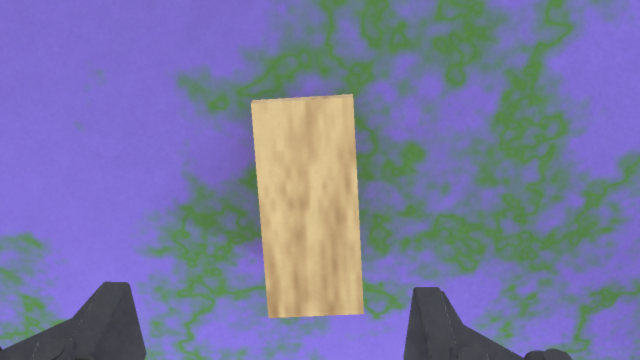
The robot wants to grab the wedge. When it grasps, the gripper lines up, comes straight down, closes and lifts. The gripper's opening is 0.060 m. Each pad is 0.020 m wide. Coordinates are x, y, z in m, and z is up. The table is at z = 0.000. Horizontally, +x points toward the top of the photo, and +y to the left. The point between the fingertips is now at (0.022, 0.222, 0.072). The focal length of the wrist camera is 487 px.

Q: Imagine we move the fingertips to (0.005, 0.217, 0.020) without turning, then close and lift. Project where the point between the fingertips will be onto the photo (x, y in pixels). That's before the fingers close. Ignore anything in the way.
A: (305, 241)

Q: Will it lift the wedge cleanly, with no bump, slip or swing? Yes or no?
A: Yes

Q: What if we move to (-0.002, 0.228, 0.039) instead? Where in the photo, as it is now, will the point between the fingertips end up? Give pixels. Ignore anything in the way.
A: (268, 297)
